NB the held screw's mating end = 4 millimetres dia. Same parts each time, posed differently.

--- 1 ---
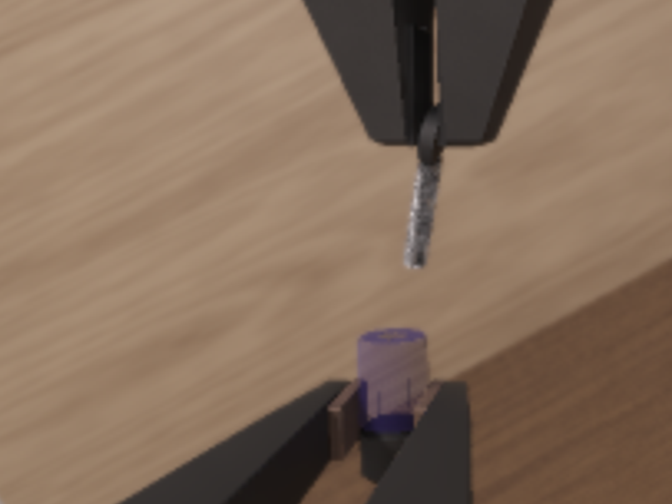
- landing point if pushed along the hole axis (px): (415, 330)

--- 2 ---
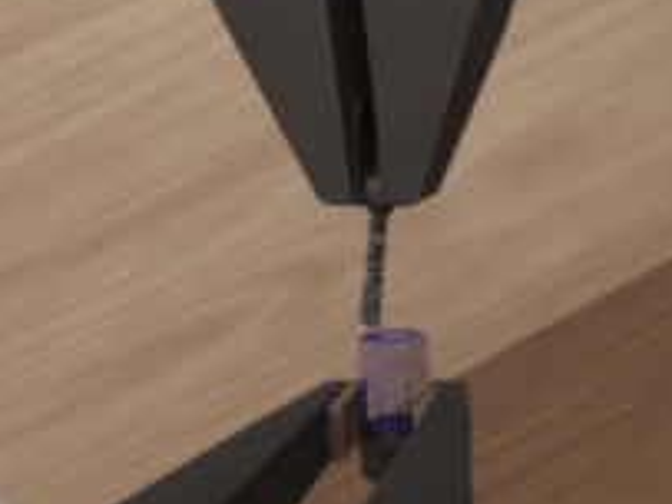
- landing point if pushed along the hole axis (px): (368, 329)
